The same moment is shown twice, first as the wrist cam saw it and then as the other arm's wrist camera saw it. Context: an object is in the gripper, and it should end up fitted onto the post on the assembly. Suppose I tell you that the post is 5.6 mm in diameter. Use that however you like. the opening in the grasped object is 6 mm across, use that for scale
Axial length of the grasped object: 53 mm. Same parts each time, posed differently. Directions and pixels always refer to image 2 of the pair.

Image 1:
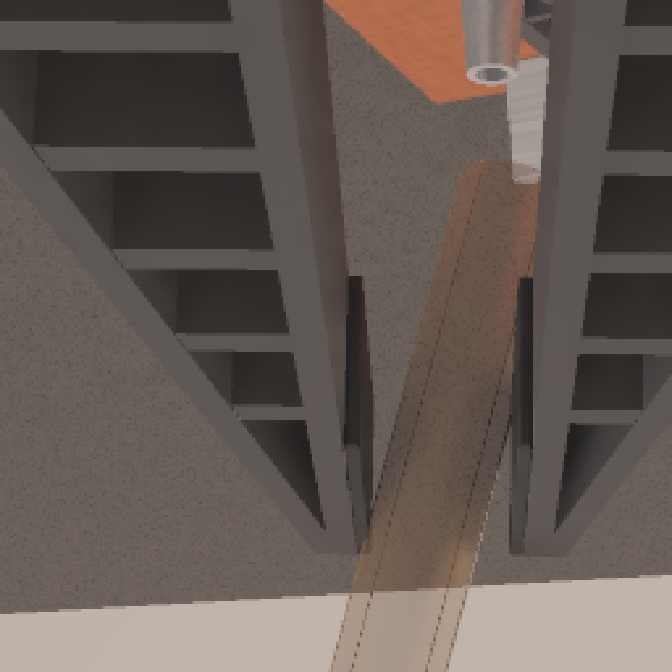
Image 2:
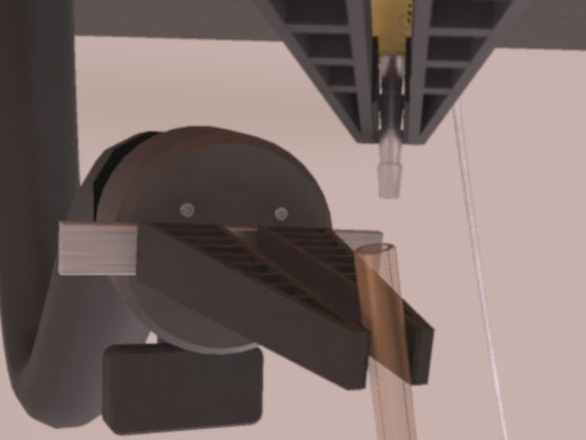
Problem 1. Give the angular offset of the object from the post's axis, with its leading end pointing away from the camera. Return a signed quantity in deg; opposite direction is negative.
-14

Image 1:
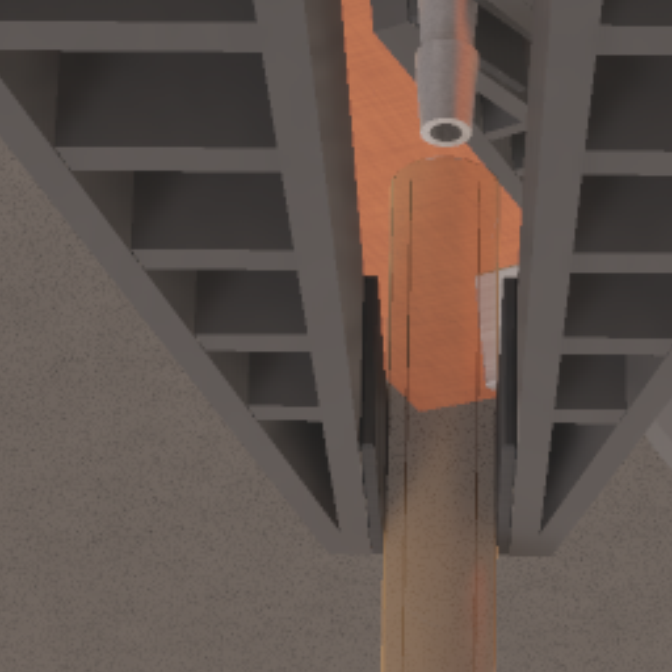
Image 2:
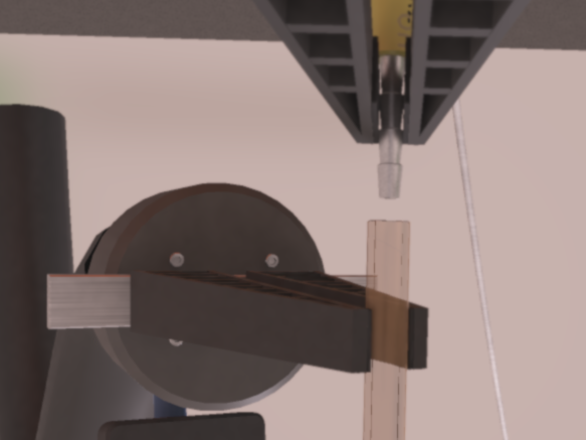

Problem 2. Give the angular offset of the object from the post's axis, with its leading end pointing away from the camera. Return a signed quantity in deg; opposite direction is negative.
0

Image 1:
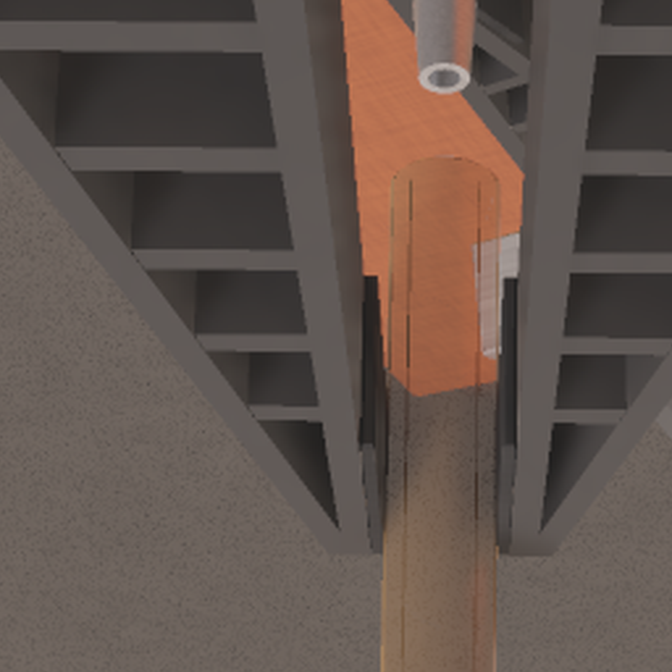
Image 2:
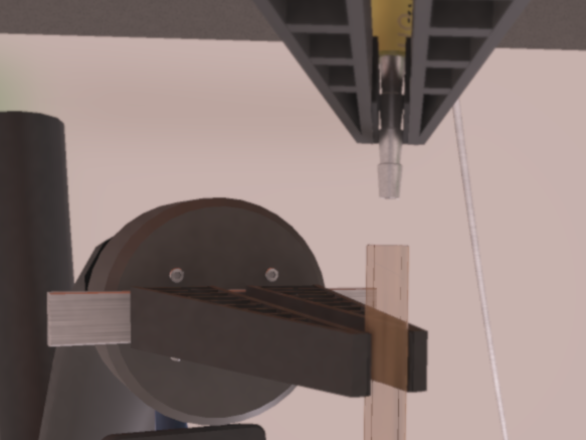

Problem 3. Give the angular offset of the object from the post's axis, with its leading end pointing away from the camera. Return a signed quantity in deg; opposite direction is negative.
0

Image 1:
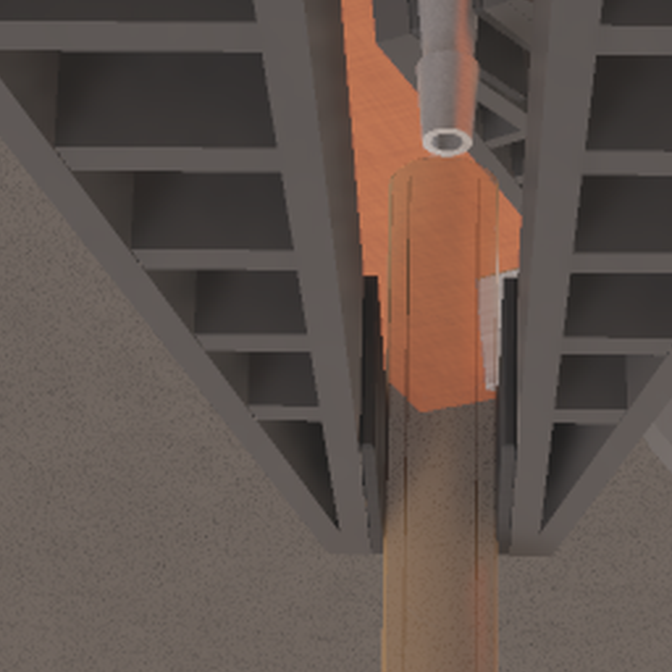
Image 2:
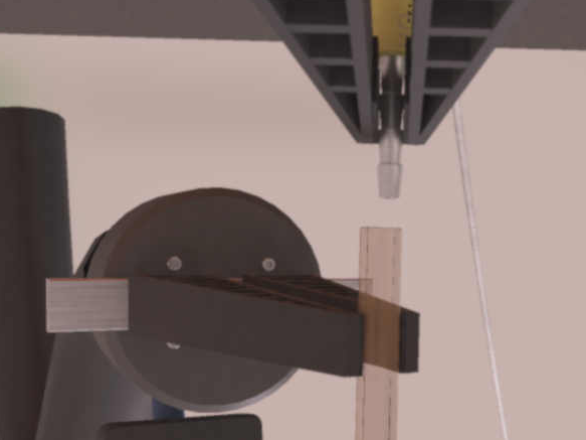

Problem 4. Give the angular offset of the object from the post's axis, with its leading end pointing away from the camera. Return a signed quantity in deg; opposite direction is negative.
0
